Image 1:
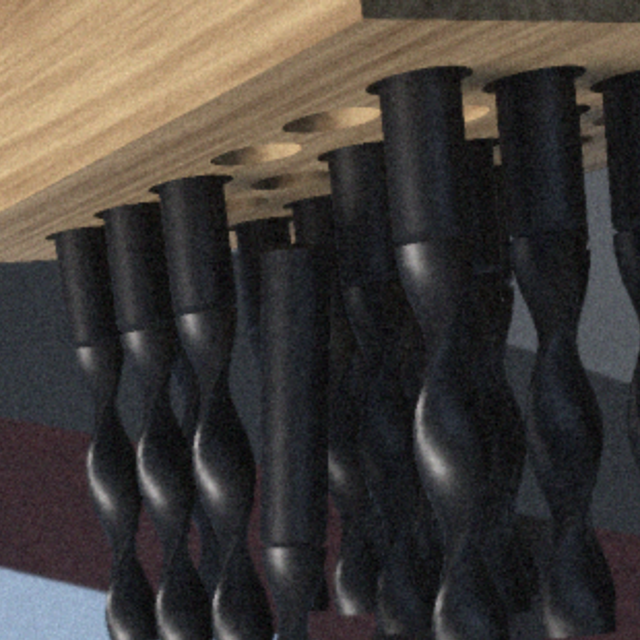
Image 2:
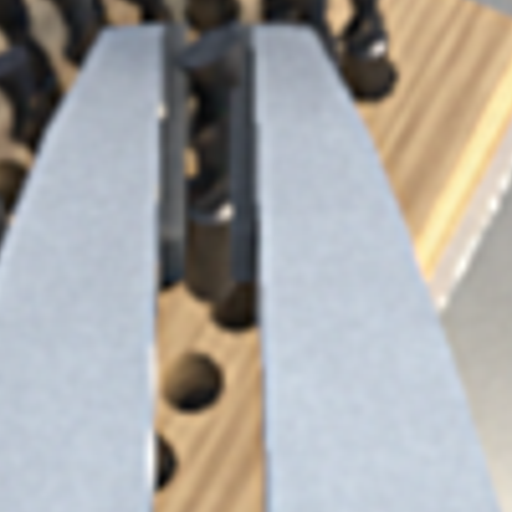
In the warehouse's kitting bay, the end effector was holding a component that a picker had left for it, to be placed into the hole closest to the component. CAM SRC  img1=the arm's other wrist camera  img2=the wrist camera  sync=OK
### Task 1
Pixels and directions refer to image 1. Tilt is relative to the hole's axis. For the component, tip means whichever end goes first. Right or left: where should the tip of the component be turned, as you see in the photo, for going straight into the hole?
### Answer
left

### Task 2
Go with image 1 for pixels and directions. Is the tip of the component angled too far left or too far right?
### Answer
Too far right

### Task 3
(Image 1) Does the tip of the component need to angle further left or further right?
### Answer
Further left

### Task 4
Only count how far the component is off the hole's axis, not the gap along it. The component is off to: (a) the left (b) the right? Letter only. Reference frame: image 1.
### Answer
b
